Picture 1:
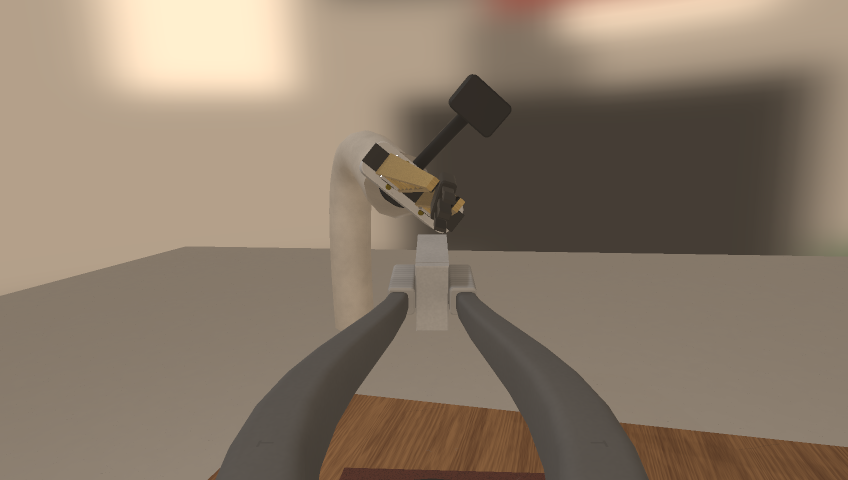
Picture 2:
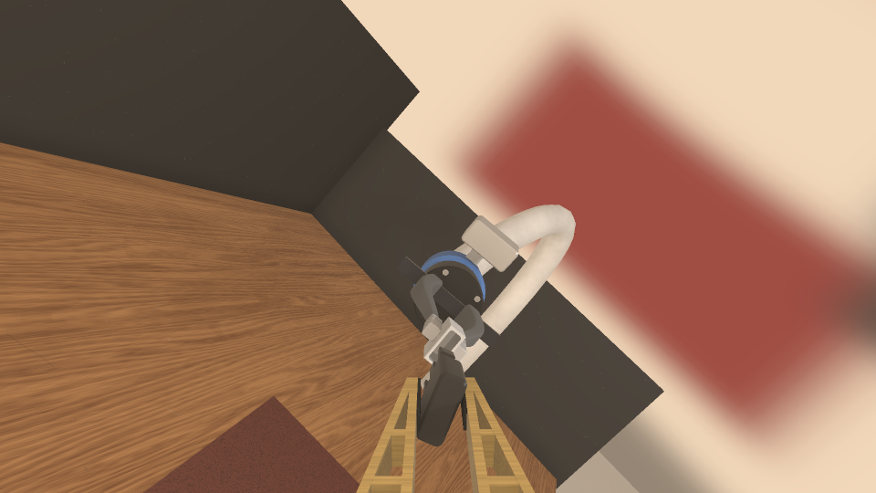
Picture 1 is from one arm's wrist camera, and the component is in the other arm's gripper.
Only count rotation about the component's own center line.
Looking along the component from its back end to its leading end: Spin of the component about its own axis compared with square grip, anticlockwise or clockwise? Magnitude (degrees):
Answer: clockwise, 23°

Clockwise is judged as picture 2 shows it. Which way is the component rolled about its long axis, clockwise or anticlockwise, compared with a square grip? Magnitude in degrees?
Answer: clockwise, 23°
